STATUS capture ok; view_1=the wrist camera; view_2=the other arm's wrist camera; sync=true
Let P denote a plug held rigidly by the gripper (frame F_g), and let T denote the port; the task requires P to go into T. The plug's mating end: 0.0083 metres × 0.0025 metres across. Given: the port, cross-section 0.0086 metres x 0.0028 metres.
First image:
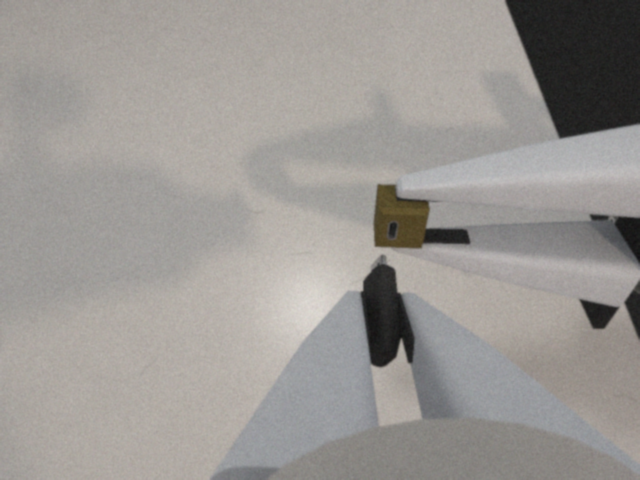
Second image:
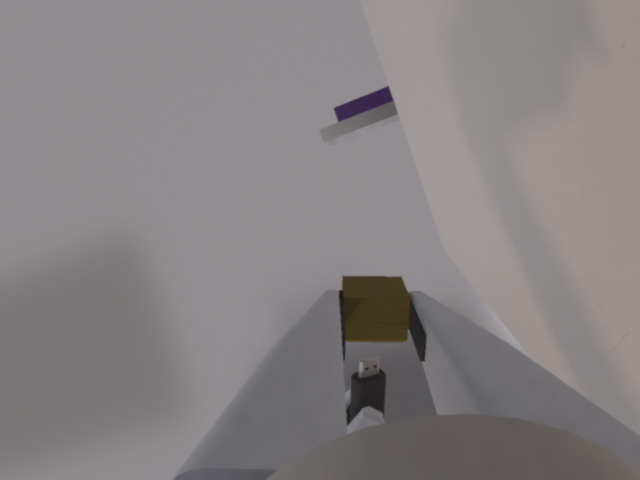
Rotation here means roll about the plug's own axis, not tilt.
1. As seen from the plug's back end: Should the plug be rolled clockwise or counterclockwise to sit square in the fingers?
Counterclockwise
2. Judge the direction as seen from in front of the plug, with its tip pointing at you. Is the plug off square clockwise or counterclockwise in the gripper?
Counterclockwise
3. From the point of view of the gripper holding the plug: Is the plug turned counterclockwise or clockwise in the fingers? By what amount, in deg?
Clockwise, 28 degrees
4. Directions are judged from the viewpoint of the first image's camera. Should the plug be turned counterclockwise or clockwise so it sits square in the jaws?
Counterclockwise
